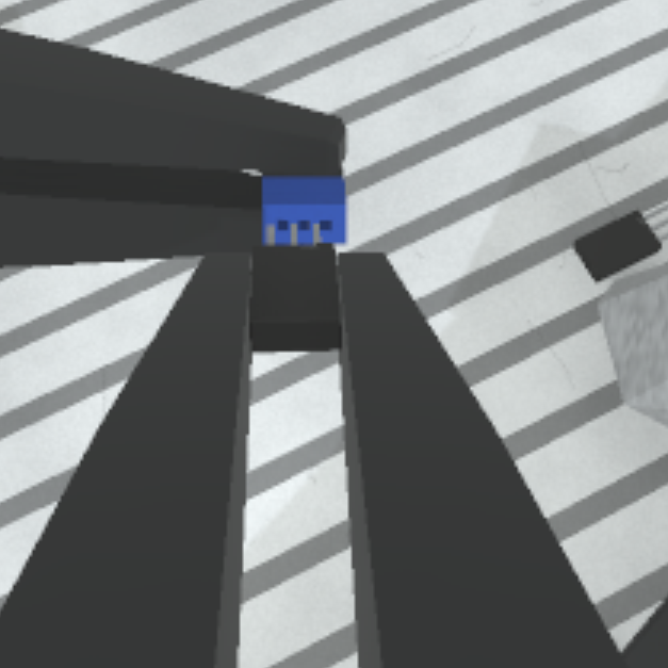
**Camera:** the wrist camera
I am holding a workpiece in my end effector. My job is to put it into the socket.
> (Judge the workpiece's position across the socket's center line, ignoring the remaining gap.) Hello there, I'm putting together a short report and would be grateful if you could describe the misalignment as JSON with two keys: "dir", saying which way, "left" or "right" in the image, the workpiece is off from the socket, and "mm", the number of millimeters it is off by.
{"dir": "left", "mm": 1.2}
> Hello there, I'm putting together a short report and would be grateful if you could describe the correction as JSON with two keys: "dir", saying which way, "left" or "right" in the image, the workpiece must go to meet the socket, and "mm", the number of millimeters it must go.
{"dir": "right", "mm": 1.2}
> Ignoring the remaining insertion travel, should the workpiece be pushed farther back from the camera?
Yes.
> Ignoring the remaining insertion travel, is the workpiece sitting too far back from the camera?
No.
